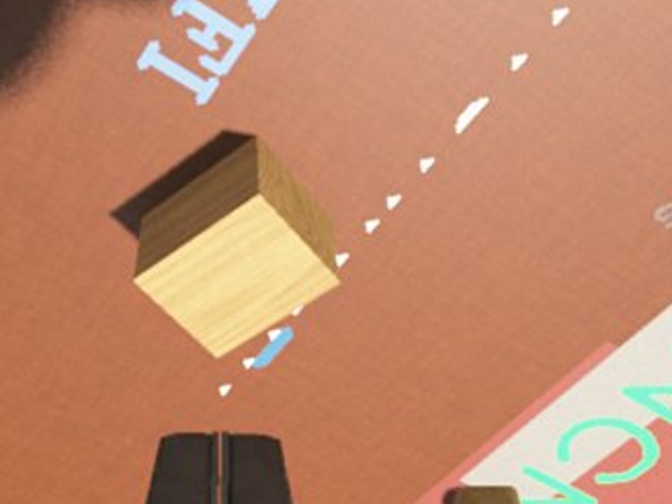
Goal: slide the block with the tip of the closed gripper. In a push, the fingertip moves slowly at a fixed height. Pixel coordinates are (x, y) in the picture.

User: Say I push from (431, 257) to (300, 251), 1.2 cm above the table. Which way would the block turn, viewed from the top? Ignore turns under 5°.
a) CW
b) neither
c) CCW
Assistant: b
